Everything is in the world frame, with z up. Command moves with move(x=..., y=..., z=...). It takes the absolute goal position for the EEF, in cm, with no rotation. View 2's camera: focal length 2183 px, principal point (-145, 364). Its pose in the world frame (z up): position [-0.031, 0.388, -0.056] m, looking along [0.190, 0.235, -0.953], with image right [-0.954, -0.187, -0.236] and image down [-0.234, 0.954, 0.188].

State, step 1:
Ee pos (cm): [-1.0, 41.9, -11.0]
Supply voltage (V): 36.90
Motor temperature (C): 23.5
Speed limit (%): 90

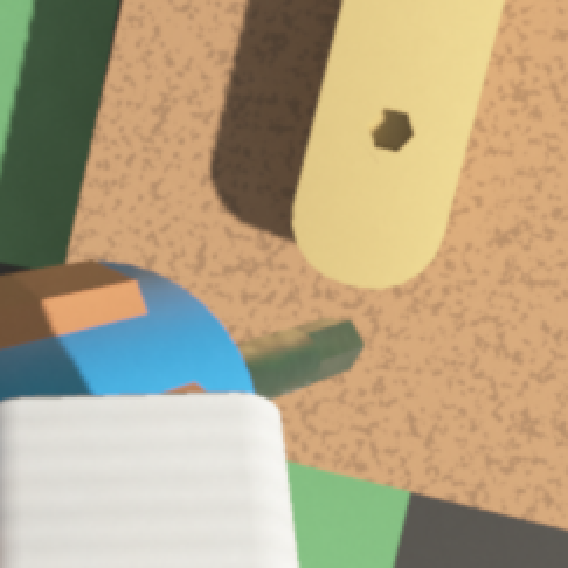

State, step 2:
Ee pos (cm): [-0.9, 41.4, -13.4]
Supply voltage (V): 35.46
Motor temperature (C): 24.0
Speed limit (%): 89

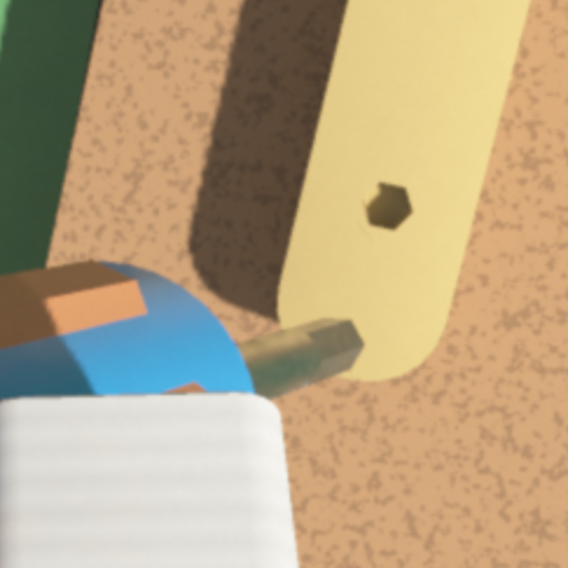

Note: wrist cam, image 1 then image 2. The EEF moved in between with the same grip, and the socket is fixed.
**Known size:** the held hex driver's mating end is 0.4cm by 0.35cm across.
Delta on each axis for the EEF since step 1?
[0.1, -0.5, -2.4]
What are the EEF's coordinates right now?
[-0.9, 41.4, -13.4]
